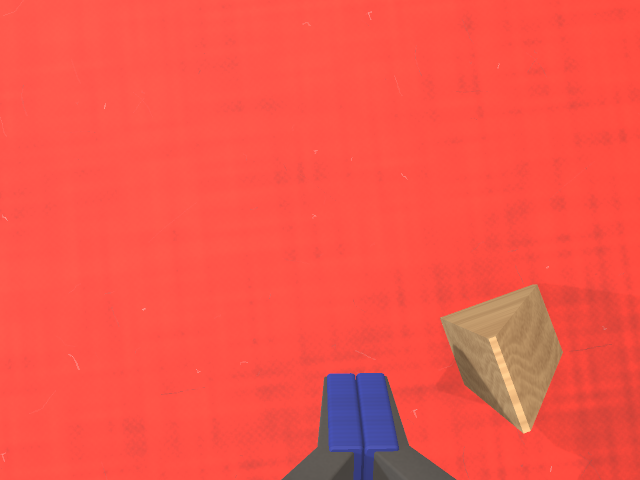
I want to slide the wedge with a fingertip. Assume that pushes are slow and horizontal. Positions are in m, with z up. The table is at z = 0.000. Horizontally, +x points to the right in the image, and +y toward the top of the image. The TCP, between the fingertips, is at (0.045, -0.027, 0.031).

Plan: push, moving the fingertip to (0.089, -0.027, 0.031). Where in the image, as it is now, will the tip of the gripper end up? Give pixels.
(501, 397)

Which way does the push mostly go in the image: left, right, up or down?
right

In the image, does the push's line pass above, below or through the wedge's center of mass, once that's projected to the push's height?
Below it

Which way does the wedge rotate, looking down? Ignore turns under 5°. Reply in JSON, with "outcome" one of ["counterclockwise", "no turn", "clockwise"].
{"outcome": "counterclockwise"}

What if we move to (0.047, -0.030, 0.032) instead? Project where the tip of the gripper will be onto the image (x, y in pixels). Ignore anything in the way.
(362, 411)

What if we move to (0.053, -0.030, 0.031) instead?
(383, 410)

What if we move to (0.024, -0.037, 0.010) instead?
(290, 410)
